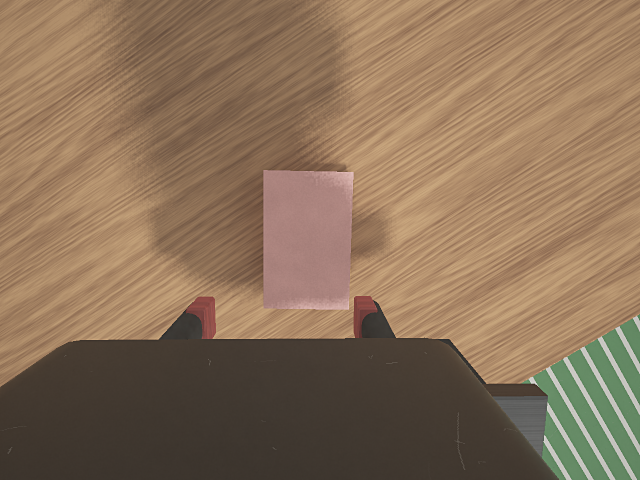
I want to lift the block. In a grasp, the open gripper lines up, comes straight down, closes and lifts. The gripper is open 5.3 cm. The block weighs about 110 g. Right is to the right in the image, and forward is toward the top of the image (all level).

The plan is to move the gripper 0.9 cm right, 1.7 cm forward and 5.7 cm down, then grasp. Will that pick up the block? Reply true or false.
false
